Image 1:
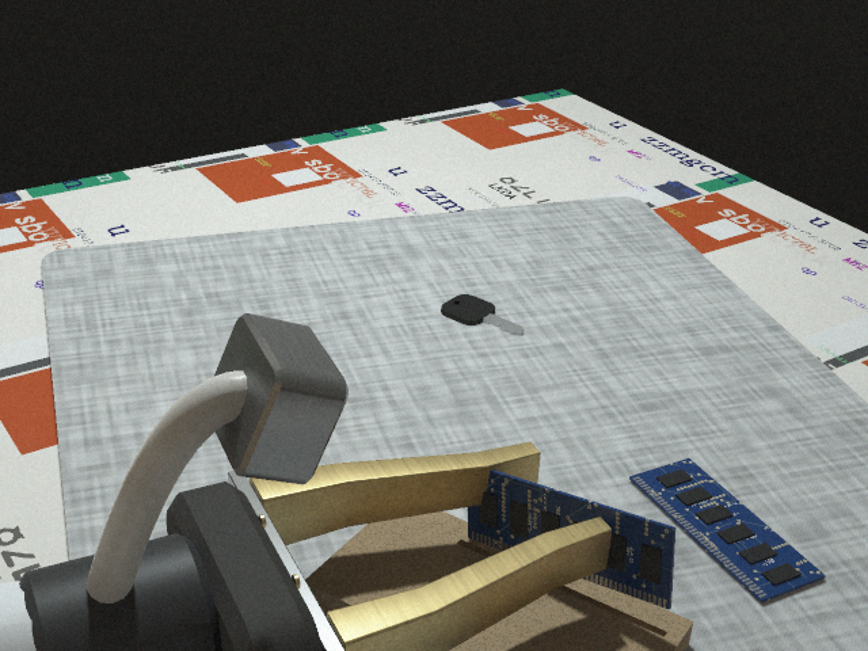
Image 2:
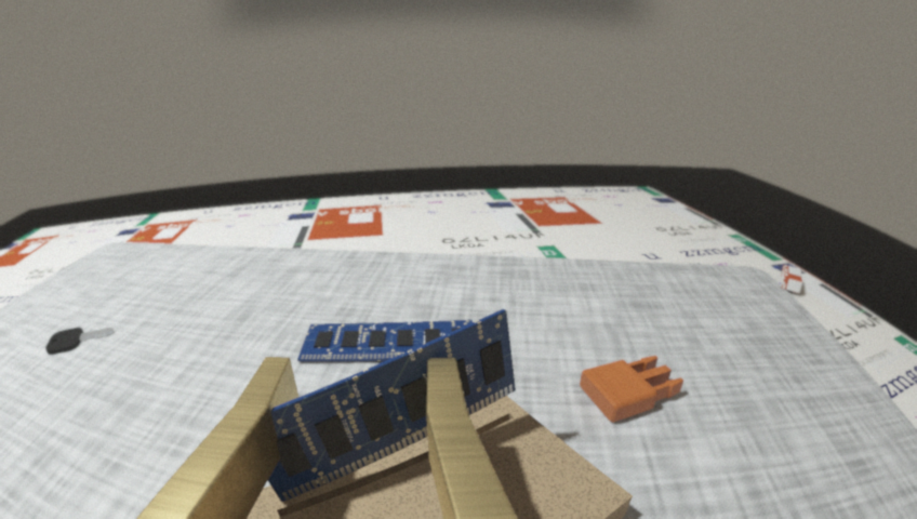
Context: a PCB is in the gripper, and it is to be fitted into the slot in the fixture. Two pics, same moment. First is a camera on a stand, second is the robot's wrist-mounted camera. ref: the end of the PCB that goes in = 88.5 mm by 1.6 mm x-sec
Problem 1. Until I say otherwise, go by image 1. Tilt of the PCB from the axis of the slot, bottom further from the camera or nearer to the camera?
nearer
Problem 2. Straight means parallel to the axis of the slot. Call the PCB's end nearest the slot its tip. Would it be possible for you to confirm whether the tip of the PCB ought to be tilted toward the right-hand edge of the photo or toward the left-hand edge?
It ought to be tilted toward the left-hand edge.
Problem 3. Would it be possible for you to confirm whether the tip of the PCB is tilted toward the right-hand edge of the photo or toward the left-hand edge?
It is tilted toward the right-hand edge.
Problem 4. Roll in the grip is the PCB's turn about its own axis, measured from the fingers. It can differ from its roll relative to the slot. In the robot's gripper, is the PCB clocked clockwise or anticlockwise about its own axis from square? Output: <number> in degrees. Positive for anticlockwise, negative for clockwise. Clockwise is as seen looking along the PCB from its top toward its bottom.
28.2
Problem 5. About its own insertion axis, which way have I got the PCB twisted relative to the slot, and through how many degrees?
Clockwise, through 3.1 degrees.
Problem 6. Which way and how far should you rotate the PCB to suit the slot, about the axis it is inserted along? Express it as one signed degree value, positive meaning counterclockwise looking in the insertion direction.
+3.1°
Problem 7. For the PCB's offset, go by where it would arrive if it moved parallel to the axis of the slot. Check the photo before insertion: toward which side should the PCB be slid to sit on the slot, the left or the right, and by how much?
The left, 2 mm
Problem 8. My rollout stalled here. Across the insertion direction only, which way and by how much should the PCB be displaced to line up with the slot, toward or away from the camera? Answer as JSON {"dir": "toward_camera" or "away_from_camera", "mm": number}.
{"dir": "toward_camera", "mm": 1}
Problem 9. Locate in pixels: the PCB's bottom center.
(564, 571)
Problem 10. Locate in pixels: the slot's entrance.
(557, 585)
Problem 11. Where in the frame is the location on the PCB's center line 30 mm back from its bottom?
(565, 503)
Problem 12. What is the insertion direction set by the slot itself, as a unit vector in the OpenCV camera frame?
[-0.04, 0.87, 0.50]
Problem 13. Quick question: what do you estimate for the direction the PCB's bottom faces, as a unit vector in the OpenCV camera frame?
[0.03, 0.93, 0.37]
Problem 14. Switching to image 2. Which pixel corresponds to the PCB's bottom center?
(404, 446)
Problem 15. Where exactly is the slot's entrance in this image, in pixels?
(405, 464)
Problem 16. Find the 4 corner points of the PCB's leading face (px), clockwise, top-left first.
(286, 497), (508, 391), (511, 393), (287, 500)
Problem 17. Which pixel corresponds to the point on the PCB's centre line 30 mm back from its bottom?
(381, 376)
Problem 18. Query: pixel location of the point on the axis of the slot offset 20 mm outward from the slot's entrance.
(400, 422)
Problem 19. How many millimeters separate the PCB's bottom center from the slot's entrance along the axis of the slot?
7 mm
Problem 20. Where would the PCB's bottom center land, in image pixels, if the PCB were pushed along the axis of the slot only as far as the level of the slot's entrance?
(405, 459)
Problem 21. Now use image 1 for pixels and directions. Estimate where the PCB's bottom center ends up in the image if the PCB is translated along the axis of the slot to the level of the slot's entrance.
(562, 584)
